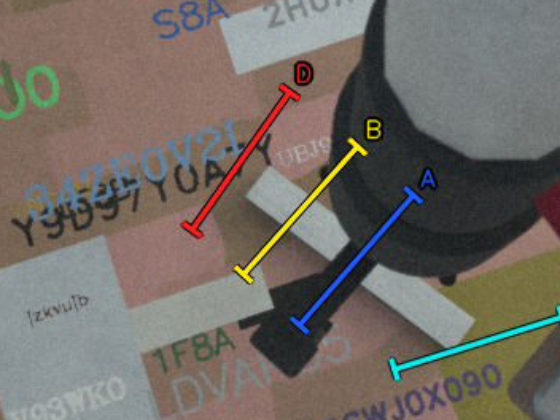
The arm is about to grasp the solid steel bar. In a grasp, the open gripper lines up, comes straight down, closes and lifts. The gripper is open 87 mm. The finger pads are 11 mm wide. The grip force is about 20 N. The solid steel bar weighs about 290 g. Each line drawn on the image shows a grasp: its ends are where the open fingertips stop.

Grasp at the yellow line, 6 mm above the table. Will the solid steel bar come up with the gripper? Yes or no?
Yes
